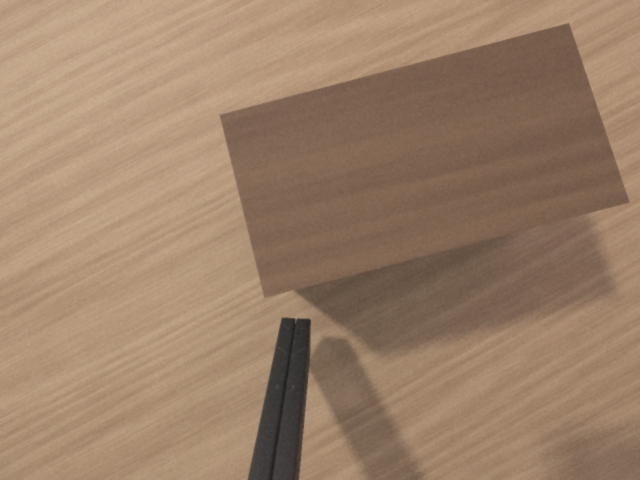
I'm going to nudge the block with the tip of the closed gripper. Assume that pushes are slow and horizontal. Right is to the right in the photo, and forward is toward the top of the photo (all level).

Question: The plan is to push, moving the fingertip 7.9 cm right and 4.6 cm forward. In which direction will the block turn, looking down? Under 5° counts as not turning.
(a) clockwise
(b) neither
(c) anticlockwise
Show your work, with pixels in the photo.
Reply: The push goes from [296, 336] to [527, 201].
In the photo, it goes mostly right.
The center of mass is at [398, 183]. Projected to the push's height, it's at [392, 191].
The push's line passes below the center of mass.
Pushing right, below the center of mass, turns it counterclockwise.
Answer: c
